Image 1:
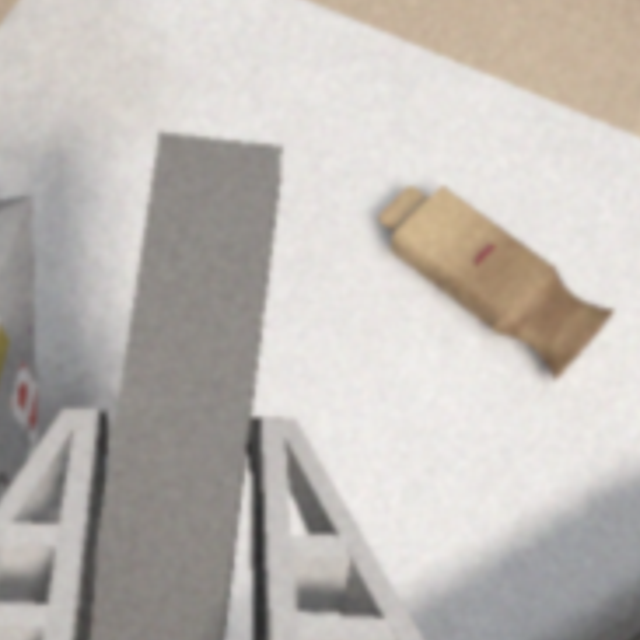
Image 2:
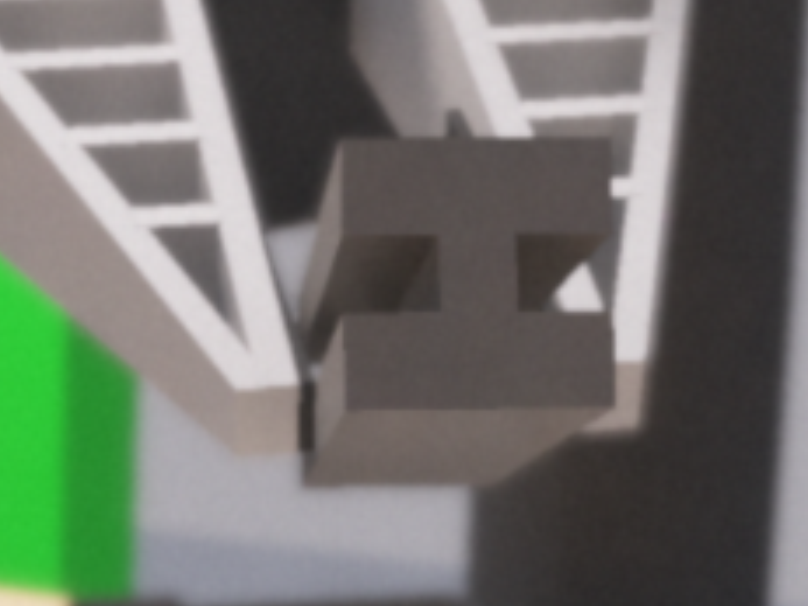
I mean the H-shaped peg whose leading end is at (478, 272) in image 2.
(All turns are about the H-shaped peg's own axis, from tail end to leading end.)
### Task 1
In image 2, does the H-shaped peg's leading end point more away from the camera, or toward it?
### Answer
Toward
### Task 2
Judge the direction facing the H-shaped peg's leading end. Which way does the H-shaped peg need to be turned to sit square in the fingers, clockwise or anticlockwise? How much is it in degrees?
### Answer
Anticlockwise, 4°
